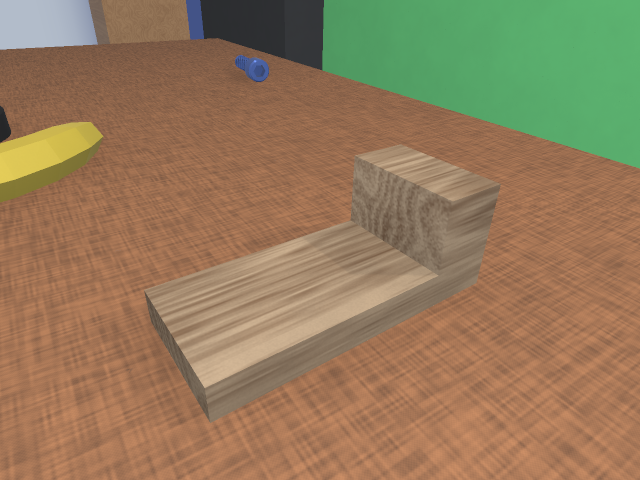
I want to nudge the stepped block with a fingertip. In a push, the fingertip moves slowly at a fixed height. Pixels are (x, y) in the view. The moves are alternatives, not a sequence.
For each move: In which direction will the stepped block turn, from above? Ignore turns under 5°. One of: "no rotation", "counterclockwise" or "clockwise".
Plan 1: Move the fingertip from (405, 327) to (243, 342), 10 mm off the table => clockwise
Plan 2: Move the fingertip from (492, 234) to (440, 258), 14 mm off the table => clockwise
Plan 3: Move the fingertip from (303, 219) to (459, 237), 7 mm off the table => clockwise
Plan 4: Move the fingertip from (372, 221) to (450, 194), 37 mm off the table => counterclockwise
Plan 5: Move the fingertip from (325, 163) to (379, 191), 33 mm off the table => clockwise
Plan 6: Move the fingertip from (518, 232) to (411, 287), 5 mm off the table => clockwise
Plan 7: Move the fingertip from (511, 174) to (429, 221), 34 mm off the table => clockwise
